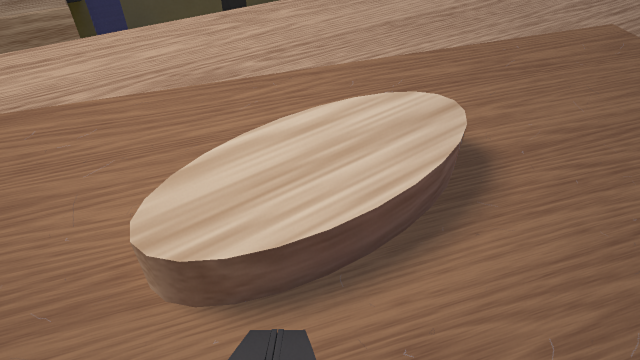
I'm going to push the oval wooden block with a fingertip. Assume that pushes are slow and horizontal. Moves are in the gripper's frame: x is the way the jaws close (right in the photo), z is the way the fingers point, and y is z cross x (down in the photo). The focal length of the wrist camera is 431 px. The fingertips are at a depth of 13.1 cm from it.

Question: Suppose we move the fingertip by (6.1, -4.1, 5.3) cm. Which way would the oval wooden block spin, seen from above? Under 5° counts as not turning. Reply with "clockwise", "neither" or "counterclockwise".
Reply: neither

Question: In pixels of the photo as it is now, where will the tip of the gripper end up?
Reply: (431, 185)

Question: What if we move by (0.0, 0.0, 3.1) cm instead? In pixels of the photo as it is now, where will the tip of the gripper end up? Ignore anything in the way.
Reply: (284, 299)

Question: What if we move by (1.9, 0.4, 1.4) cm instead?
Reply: (336, 328)

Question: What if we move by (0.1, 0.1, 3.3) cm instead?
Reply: (287, 299)
